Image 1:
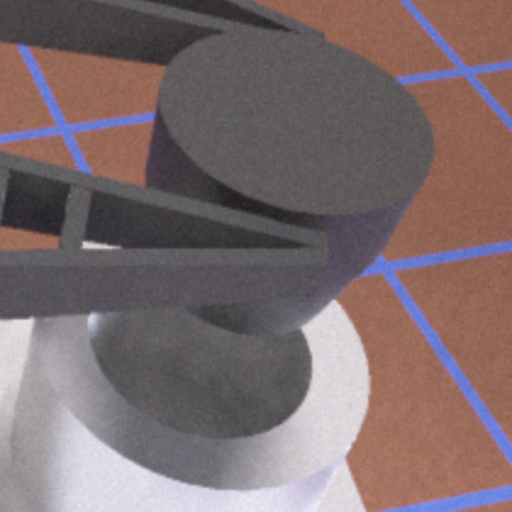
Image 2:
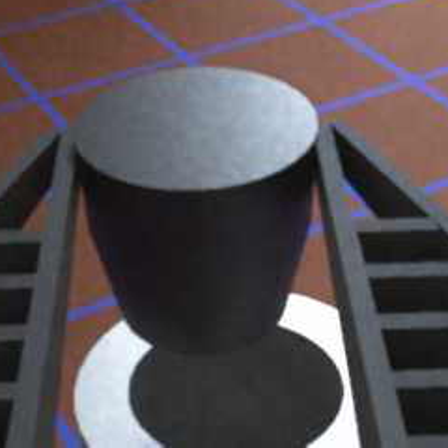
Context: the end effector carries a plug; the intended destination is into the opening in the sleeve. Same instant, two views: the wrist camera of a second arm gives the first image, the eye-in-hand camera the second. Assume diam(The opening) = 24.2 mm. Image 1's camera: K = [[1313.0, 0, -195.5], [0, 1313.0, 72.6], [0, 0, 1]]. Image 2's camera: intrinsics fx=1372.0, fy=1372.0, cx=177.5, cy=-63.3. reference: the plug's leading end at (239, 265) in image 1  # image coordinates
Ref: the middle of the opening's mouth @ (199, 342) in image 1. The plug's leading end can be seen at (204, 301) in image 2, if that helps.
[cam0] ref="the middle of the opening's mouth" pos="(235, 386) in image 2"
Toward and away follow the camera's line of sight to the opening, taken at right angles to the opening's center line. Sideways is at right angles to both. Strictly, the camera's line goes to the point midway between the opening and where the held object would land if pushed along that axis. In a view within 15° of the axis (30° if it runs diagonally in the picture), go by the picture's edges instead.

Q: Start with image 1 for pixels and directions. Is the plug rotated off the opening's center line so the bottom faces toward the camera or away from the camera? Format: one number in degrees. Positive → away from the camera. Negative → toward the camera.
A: 0
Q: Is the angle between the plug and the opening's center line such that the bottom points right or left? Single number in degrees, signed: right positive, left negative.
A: 0
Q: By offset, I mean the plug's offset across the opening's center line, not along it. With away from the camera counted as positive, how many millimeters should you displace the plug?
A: -3.5 mm
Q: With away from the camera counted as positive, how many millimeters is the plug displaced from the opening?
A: 3.5 mm
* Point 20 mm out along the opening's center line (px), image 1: (242, 223)
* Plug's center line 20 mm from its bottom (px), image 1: (288, 132)
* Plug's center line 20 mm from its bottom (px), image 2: (196, 142)
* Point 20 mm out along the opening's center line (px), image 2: (231, 234)
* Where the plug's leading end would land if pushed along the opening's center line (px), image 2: (207, 376)
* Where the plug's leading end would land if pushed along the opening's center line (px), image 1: (217, 323)
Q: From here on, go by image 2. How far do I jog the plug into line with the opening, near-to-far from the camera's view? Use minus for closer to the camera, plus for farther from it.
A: -1.8 mm
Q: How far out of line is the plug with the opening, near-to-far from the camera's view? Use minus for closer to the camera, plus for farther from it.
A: +1.8 mm
